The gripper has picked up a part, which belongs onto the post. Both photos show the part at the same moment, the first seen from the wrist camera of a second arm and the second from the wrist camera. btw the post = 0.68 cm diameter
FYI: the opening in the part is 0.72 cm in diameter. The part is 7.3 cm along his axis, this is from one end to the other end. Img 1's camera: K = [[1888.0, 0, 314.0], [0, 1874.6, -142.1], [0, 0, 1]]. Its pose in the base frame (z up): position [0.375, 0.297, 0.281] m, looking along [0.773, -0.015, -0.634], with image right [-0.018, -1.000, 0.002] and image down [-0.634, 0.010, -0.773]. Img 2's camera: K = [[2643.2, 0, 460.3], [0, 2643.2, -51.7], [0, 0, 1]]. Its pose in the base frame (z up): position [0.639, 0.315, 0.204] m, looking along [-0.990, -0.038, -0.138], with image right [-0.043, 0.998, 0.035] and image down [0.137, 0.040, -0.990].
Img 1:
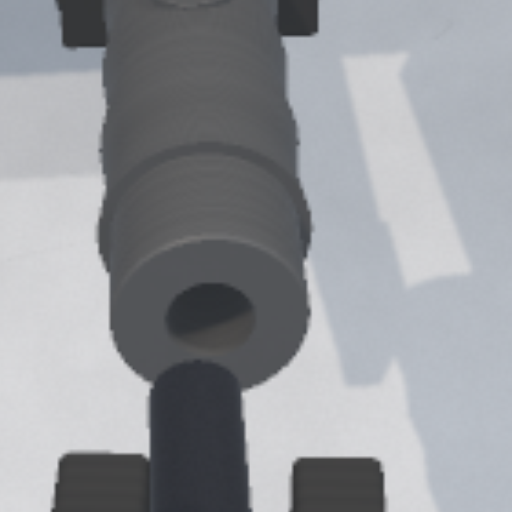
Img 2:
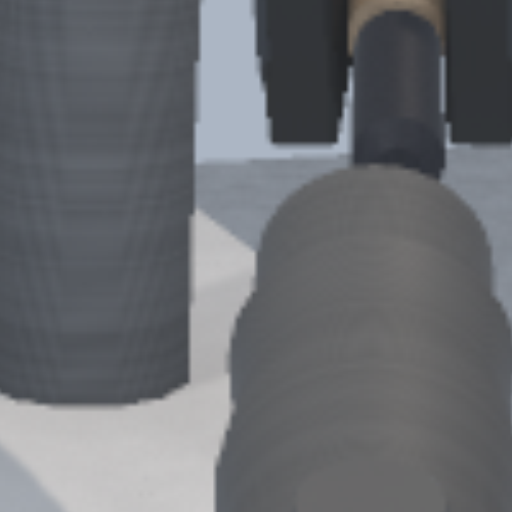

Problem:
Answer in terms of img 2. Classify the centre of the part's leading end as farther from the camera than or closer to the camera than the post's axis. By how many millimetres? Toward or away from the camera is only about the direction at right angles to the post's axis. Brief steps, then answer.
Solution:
Img 2: leading end at [374, 267], post at [397, 170]
Img 1: leading end at [210, 319], post at [194, 383]
Let g be the gap along the axis, d the offset away from img 2's camera, and s the offset to the right in img 2
s ≈ -1.5 mm
In img 2 it looks 6.5 mm out along the axis: 0.47 g + 0.88 d + 0.01 s = 6.5
In img 1 it looks 4.8 mm out along the axis: 0.63 g - 0.77 d + 0.01 s = 4.8
Solving: g = 10.1 mm, d = 2.0 mm
Answer: 2.0 mm farther
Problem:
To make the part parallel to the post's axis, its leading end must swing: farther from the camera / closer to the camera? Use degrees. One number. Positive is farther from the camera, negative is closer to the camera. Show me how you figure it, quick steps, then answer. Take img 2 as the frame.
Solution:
Leading end at [374, 267]
20 mm back along its center line: [371, 436]
If it were straight, that would be at [371, 436]
The difference has a component of 0.0 px closer to the camera
At about 13.99 px/mm, that's 0.0 / 13.99 = 0.0 mm
Its tail end leans asin(0.0 / 20) = 0° that way
Answer: 0
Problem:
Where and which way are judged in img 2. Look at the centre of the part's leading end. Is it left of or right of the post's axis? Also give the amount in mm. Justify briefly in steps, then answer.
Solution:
Leading end at [374, 267], post at [397, 170]
Gap along the axis ≈ 10.0 mm
Pushed straight on, it lands at [375, 195]
Its miss has a component of 21.3 px left
Scale that way ≈ 14.19 px/mm
Offset = 21.3 / 14.19 = 1.5 mm
Answer: 1.5 mm left
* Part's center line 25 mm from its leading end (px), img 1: [199, 149]
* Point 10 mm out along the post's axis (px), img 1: [190, 300]
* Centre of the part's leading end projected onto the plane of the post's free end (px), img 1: [215, 403]
